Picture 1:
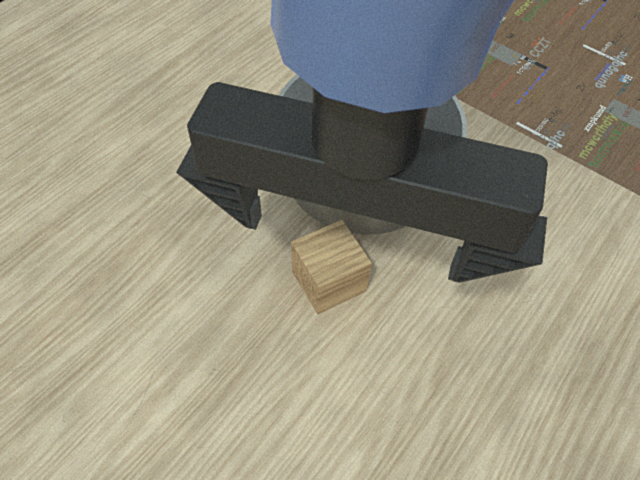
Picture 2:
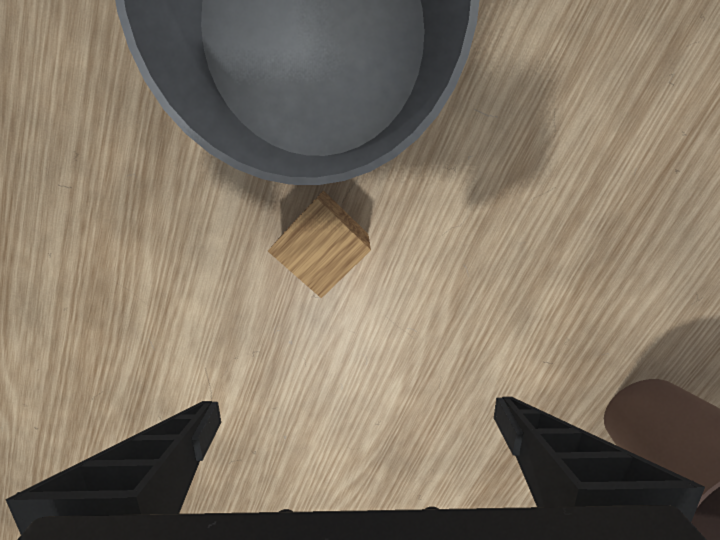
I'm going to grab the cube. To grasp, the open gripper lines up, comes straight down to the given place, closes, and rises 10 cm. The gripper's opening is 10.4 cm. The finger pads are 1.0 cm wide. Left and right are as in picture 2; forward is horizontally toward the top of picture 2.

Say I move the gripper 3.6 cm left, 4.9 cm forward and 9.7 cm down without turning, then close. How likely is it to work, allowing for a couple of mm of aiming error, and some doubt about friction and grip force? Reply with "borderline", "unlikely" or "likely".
borderline
